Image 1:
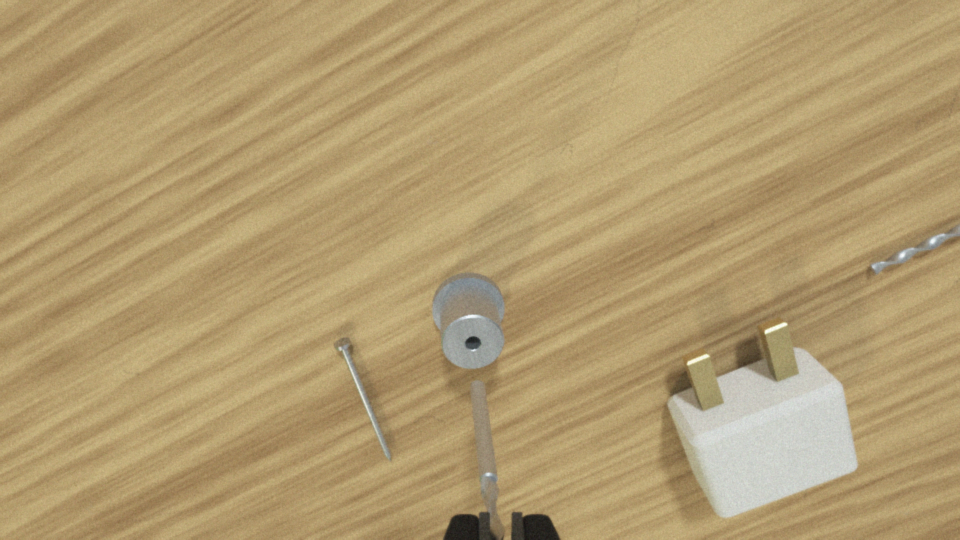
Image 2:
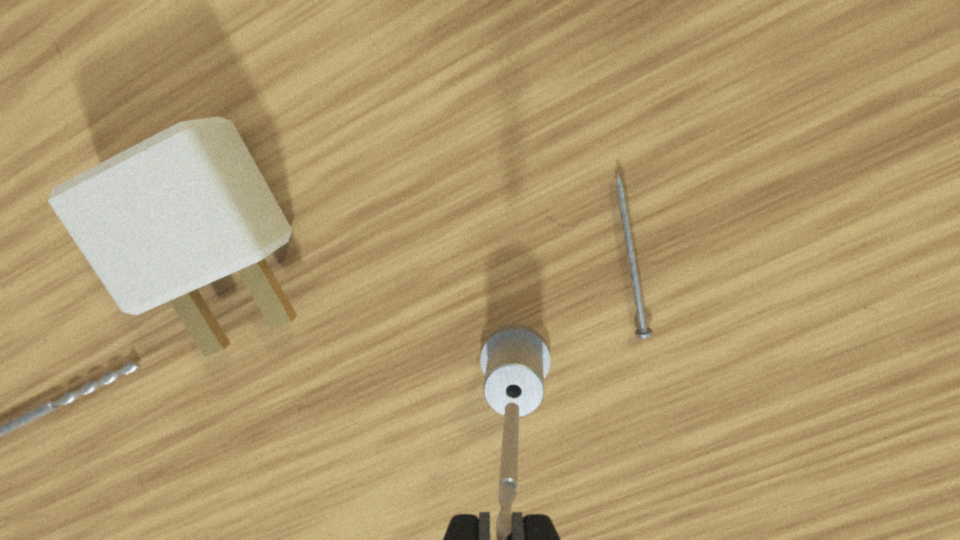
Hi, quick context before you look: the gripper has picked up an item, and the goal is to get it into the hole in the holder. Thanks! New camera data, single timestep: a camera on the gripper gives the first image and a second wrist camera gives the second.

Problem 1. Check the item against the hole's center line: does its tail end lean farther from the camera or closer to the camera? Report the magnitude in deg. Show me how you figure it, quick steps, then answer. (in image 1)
Leading end at (477, 385)
30 mm back along its center line: (490, 490)
If it were straight, that would be at (490, 487)
The difference has a component of 3.5 px farther from the camera
At about 4.07 px/mm, that's 3.5 / 4.07 = 0.9 mm
Its tail end leans asin(0.9 / 30) = 2° that way, so its leading end points closer to the camera
Final answer: farther, 2°

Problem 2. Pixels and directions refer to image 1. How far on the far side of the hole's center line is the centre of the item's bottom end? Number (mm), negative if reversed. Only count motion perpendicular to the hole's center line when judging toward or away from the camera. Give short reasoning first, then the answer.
Image 1: leading end at (477, 385), hole at (472, 343)
Image 2: leading end at (512, 408), hole at (513, 391)
Let g be the gap along the axis, d the offset away from image 1's camera, and s the offset to the right in image 1
s ≈ -0.2 mm
In image 1 it looks 9.4 mm out along the axis: 0.55 g + 0.84 d = 9.4
In image 2 it looks 3.8 mm out along the axis: 0.51 g - 0.85 d + 0.11 s = 3.8
Solving: g = 12.5 mm, d = 3.0 mm
Final answer: 3.0

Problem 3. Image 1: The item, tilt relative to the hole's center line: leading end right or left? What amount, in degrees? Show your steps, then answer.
Leading end at (477, 385)
30 mm back along its center line: (490, 490)
If it were straight, that would be at (490, 487)
The difference has a component of 0.8 px left
At about 5.56 px/mm, that's 0.8 / 5.56 = 0.1 mm
Its tail end leans asin(0.1 / 30) = 0° that way
Final answer: 0°
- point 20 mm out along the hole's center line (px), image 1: (479, 394)
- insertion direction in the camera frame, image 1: [-0.08, -0.43, 0.90]
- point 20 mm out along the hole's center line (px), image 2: (511, 439)
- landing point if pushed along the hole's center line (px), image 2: (513, 380)
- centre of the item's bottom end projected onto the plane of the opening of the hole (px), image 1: (473, 354)

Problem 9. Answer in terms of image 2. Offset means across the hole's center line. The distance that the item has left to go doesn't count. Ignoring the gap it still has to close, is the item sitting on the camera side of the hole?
Yes

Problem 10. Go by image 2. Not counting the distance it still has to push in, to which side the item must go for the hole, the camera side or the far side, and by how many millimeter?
To the far side, 3.1 mm.
